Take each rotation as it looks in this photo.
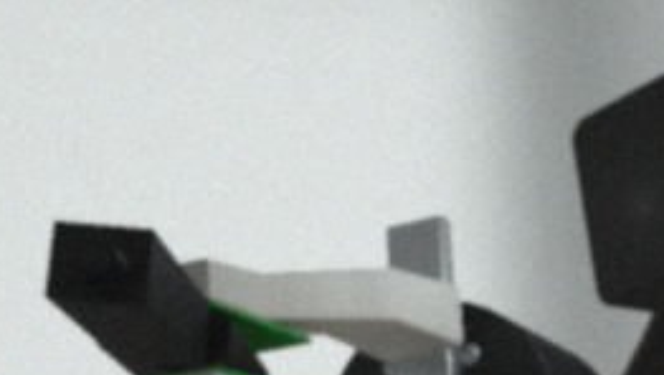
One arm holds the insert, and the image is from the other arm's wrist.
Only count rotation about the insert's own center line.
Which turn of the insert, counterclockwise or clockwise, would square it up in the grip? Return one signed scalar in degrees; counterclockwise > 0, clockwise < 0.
9
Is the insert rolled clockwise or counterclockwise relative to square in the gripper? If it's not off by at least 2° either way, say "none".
clockwise
